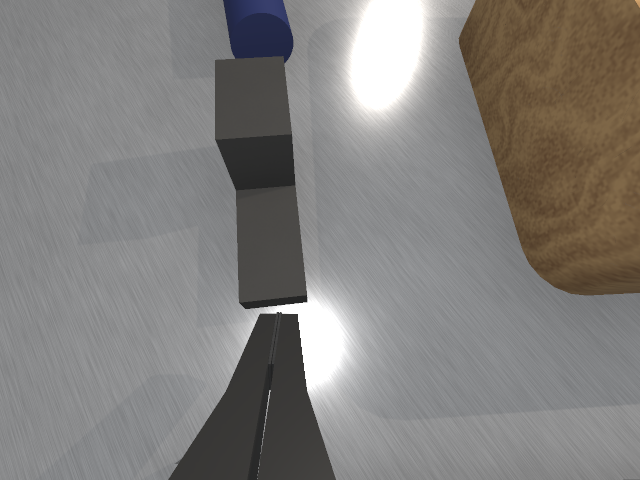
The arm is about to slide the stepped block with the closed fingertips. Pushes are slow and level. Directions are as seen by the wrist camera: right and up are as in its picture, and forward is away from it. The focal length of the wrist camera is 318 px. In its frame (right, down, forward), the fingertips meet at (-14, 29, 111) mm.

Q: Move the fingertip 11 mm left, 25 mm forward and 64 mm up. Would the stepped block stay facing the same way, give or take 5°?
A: Yes

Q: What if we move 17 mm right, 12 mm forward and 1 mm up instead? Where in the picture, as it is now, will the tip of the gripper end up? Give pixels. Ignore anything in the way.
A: (328, 312)
